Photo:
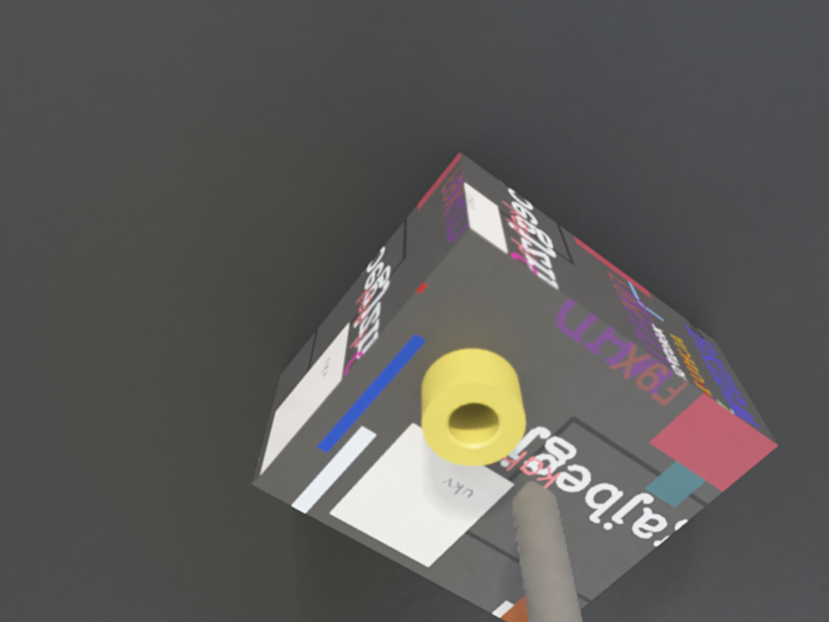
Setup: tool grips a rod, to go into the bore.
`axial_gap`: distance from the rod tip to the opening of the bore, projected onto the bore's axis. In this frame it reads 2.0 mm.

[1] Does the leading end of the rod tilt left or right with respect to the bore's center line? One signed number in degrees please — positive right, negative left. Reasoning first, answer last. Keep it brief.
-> Leading end at (531, 486)
20 mm back along its center line: (548, 581)
If it were straight, that would be at (548, 581)
The difference has a component of 0.0 px right
At about 7.07 px/mm, that's 0.0 / 7.07 = 0.0 mm
Its rear end leans asin(0.0 / 20) = 0° that way
=> 0
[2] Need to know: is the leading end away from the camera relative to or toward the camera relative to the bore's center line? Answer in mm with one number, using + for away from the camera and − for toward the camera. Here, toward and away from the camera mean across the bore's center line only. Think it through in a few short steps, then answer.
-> Leading end at (531, 486), bore at (473, 425)
Gap along the axis ≈ 2.0 mm
Pushed straight in, it lands at (529, 478)
Its miss has a component of 59.2 px away from the camera
Scale that way ≈ 4.86 px/mm
Offset = 59.2 / 4.86 = 12.2 mm
=> 12.2
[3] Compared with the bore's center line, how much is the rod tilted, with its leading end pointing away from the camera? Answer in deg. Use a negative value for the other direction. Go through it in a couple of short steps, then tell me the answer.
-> If it were straight, the rod would be seen about 42° from end-on
It's seen about 42° from end-on
Its rear end leans 42 - 42 = 0°
=> 0
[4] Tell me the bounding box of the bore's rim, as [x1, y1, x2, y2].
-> [448, 404, 499, 446]
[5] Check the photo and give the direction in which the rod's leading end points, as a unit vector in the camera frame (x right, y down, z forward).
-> [-0.01, -0.49, 0.87]
